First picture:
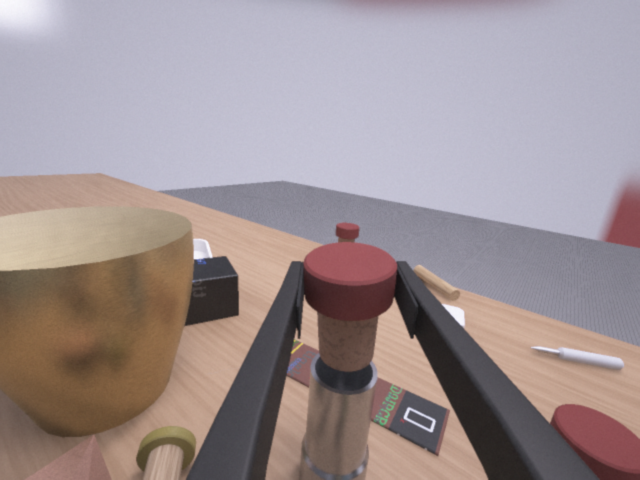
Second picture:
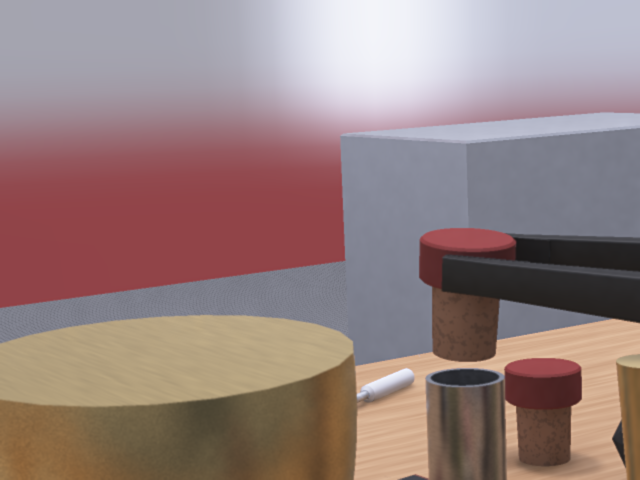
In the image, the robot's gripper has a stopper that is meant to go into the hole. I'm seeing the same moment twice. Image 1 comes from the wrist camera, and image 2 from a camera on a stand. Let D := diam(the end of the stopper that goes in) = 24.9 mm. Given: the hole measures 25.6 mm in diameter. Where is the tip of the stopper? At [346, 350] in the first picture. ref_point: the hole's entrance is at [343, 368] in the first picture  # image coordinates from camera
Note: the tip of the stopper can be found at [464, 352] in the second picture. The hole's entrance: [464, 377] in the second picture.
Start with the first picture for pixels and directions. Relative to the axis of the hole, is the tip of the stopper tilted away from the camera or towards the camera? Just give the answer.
Away

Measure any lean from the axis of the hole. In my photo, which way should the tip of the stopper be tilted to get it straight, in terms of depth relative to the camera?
Toward the camera

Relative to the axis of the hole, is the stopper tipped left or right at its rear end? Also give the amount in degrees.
Left, 3 degrees

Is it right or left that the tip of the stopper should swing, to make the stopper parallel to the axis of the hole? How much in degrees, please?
Left, 3 degrees

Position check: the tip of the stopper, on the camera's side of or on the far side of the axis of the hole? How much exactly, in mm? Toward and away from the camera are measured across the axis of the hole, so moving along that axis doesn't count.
0.0 mm

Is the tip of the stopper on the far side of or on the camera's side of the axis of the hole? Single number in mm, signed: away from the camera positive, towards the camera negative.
0.0

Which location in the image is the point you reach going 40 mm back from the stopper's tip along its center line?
[349, 267]

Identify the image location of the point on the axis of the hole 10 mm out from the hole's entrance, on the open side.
[346, 349]

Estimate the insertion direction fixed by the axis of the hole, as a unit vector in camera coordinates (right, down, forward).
[-0.07, 0.95, 0.31]

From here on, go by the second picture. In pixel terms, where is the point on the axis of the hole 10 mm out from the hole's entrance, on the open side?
[464, 350]

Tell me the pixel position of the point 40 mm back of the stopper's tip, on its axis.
[467, 247]

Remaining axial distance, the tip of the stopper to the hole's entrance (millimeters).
9.6 mm

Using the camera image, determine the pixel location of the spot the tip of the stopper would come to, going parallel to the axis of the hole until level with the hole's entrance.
[464, 377]

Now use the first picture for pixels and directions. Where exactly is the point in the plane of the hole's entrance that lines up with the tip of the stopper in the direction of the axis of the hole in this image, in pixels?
[344, 368]

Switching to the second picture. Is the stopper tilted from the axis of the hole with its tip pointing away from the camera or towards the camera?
Away

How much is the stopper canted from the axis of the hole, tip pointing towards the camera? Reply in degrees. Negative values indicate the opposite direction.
-5
